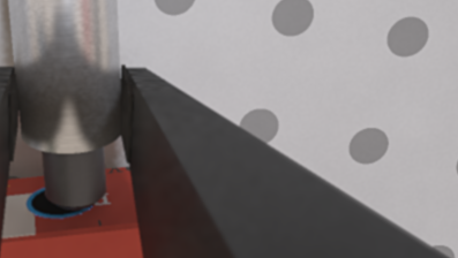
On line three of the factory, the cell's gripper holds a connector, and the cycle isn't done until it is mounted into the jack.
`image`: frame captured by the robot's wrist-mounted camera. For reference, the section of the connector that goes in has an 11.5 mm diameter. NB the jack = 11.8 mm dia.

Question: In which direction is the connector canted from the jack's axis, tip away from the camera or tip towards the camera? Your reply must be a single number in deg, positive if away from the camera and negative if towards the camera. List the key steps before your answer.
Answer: Tip at (76, 199)
30 mm back along its center line: (65, 47)
If it were straight, that would be at (60, 46)
The difference has a component of 1.0 px towards the camera
At about 1.54 px/mm, that's 1.0 / 1.54 = 0.6 mm
Its rear end leans asin(0.6 / 30) = 1° that way, so its tip points away from the camera
So: 1

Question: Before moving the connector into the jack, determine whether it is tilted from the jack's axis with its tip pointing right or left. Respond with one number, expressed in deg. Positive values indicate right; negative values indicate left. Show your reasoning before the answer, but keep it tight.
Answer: Tip at (76, 199)
30 mm back along its center line: (65, 47)
If it were straight, that would be at (60, 46)
The difference has a component of 5.0 px right
At about 5.73 px/mm, that's 5.0 / 5.73 = 0.9 mm
Its rear end leans asin(0.9 / 30) = 2° that way, so its tip points left
So: -2

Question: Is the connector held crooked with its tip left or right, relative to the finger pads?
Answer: Right

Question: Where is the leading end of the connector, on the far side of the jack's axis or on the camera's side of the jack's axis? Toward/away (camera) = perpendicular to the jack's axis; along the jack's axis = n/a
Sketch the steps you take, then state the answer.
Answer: Tip at (76, 199), jack at (61, 200)
Gap along the axis ≈ 1.7 mm
Pushed straight in, it lands at (77, 207)
Its miss has a component of 8.4 px towards the camera
Scale that way ≈ 2.51 px/mm
Offset = 8.4 / 2.51 = 3.3 mm
So: Camera's side

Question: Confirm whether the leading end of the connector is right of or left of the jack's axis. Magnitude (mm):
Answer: Right, 2.9 mm

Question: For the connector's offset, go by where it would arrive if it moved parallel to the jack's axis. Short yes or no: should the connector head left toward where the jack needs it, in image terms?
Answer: Yes
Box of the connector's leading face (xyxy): [55, 188, 97, 210]
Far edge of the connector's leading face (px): (75, 189)
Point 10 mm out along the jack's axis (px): (56, 153)
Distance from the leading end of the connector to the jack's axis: 4.4 mm
